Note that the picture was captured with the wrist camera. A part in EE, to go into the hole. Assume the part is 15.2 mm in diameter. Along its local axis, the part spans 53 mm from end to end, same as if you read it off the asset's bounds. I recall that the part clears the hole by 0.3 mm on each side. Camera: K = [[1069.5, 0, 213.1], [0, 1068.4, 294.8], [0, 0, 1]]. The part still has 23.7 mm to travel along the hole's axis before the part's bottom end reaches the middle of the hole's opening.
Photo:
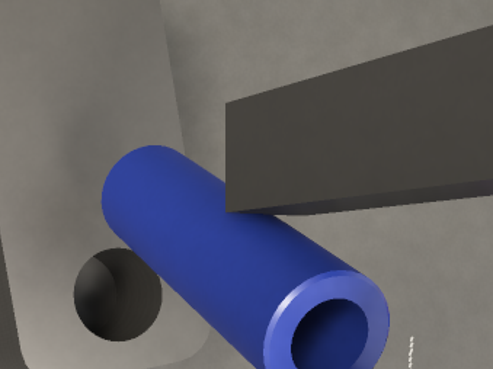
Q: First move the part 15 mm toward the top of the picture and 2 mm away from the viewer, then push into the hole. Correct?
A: Not yet. That move goes the wrong way. Tilt the part's rear end 21 degrees toward the top of the picture, pivoting on its tip. Move the part 15 mm toward the bottom of the picture and 2 mm away from the viewer. Then push it straight in.
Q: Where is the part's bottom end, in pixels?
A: (150, 195)
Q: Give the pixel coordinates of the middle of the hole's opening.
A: (118, 294)
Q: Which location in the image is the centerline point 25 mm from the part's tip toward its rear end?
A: (221, 252)
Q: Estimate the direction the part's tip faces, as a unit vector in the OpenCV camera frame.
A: [-0.41, -0.36, 0.84]
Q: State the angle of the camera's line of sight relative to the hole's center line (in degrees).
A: 20
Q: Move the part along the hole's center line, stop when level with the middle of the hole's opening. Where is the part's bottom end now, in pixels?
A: (98, 208)
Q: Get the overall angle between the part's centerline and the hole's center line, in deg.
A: 21
